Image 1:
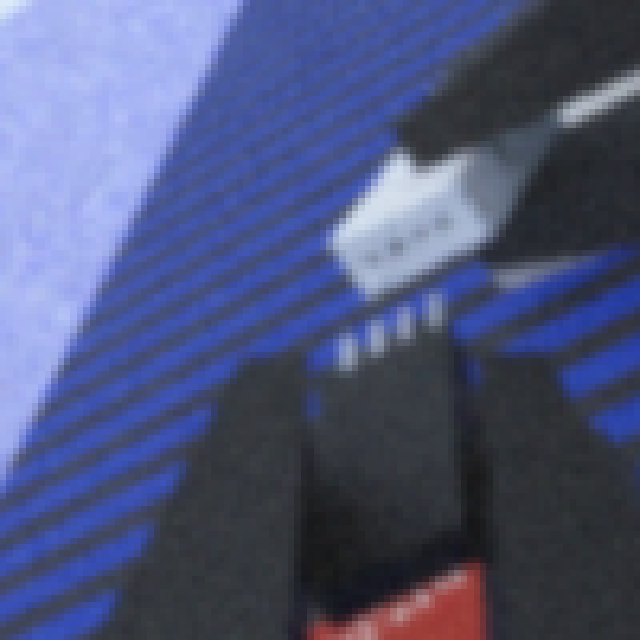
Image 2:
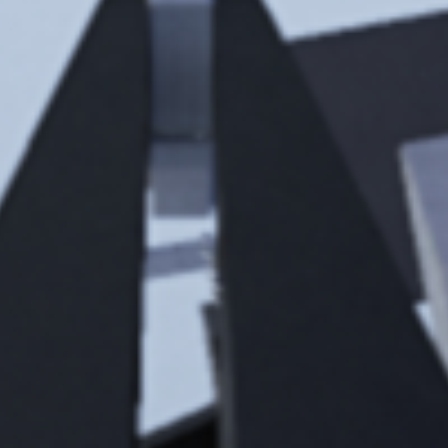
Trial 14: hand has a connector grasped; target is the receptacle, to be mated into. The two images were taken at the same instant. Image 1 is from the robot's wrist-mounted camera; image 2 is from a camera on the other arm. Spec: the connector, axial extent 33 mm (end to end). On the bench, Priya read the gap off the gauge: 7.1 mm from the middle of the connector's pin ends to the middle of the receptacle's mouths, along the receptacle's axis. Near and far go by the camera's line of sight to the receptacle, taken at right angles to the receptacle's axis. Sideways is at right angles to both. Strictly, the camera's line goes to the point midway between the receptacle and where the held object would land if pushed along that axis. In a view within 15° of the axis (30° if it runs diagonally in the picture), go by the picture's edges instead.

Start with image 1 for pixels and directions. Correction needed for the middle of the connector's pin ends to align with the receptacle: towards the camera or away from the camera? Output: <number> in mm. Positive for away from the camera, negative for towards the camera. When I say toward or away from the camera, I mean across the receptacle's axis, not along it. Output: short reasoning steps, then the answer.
Image 1: tip at [392, 319], receptacle at [408, 242]
Image 2: tip at [209, 241], receptacle at [180, 183]
Let g be the gap along the axis, d the offset away from image 1's camera, and s the offset to the right in image 1
s ≈ 2.4 mm
In image 1 it looks 5.7 mm out along the axis: 0.58 g + 0.82 d - 0.01 s = 5.7
In image 2 it looks 5.7 mm out along the axis: 0.86 g - 0.47 d + 0.22 s = 5.7
Solving: g = 7.1 mm, d = 2.0 mm
Final answer: -2.0
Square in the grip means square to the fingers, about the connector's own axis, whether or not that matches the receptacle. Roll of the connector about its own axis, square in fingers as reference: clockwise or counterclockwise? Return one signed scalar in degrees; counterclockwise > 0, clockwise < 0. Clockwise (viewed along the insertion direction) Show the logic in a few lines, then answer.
Across its tip, its midline runs from [346, 342] to [439, 296]
Square in the fingers, that would run from [339, 320] to [445, 318]
So it's rolled about 28° counterclockwise
Final answer: 28
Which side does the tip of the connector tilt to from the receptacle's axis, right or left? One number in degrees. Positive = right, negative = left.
-16
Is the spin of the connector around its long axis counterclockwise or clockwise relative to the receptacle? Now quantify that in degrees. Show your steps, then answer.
Across its tip, its midline runs from [346, 342] to [439, 296]
Matched to the receptacle, that would run from [349, 346] to [436, 291]
So it's rolled about 7° clockwise
Final answer: 7° clockwise
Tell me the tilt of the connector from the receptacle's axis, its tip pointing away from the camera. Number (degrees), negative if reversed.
13
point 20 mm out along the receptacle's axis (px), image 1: [318, 373]
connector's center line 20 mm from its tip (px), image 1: [395, 463]
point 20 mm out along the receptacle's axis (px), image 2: [180, 357]
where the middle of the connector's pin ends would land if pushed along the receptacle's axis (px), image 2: [210, 179]
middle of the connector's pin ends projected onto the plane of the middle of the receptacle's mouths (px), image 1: [421, 274]
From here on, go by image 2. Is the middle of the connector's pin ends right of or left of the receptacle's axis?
right
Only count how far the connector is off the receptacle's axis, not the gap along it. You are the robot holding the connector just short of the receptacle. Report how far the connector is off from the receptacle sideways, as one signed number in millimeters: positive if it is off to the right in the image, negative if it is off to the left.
+3.0 mm
